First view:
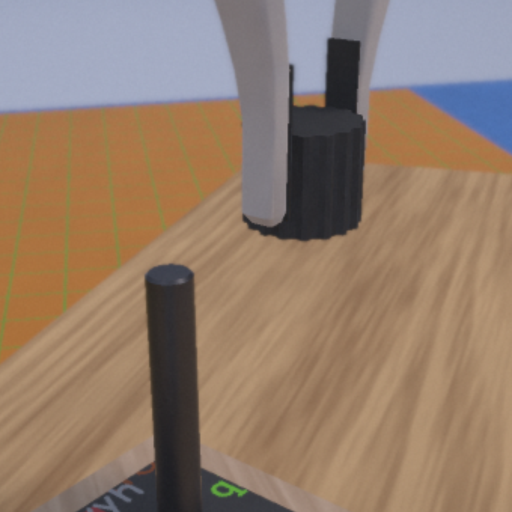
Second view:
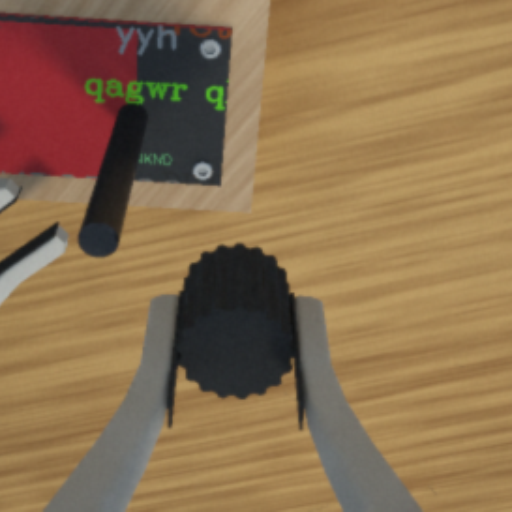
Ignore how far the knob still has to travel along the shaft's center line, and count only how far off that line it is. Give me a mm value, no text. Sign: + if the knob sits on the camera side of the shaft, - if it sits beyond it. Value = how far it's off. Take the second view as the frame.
-5.1
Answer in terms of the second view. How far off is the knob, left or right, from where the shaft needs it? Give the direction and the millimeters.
28.9 mm right
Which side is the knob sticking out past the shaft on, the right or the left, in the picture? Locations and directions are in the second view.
right
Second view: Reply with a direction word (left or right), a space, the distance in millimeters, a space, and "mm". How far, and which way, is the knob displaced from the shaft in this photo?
right 28.9 mm
